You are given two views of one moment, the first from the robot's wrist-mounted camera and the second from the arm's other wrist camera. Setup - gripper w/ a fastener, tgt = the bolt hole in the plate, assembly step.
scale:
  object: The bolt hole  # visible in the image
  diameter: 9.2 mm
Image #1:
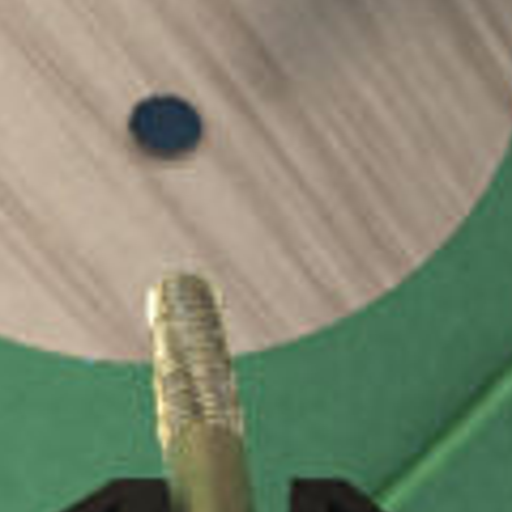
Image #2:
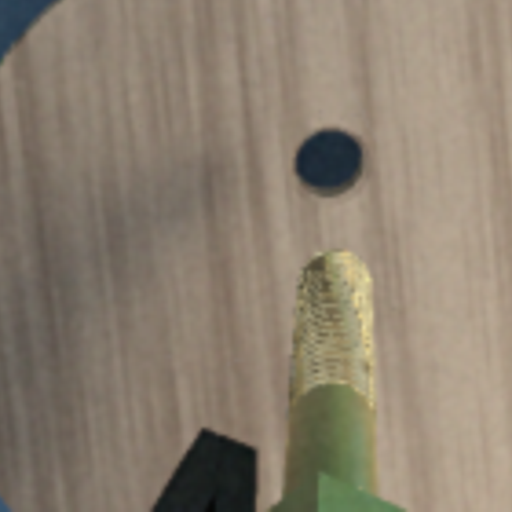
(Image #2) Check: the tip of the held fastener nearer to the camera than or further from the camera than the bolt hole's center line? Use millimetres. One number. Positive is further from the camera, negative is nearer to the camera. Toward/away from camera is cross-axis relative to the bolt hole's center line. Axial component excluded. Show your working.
Image #2: leading end at (334,283), bolt hole at (330,166)
Image #1: leading end at (185,299), bolt hole at (165,131)
Let g be the gap along the axis, d the offset away from image #2's camera, and s the offset to the right in image #2
s ≈ -2.6 mm
In image #2 it looks 11.4 mm out along the axis: 0.43 g + 0.9 d + 0.01 s = 11.4
In image #1 it looks 17.2 mm out along the axis: 0.47 g - 0.54 d + 0.7 s = 17.2
Solving: g = 35.5 mm, d = -4.3 mm
=> -4.3
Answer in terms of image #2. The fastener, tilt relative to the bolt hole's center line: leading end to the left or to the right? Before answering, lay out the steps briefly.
Leading end at (334,283)
30 mm back along its center line: (331,448)
If it were straight, that would be at (374,470)
The difference has a component of 36.9 px to the left
At about 11.92 px/mm, that's 36.9 / 11.92 = 3.1 mm
Its back end leans asin(3.1 / 30) = 6° that way, so its leading end points to the right
=> Right
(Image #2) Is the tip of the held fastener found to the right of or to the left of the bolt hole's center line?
Left
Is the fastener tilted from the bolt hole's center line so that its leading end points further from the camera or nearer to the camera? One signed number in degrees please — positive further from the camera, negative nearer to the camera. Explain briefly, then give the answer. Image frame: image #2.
Leading end at (334,283)
30 mm back along its center line: (331,448)
If it were straight, that would be at (374,470)
The difference has a component of 32.0 px nearer to the camera
At about 11.01 px/mm, that's 32.0 / 11.01 = 2.9 mm
Its back end leans asin(2.9 / 30) = 6° that way, so its leading end points further from the camera
=> 6
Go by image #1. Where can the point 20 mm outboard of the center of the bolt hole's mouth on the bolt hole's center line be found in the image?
(150,211)
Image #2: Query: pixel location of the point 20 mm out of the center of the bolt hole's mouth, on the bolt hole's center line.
(349,242)
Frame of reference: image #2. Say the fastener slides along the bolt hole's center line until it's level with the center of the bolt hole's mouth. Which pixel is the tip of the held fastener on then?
(302,139)
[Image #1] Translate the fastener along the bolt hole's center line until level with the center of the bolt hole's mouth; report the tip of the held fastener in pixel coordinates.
(206,143)
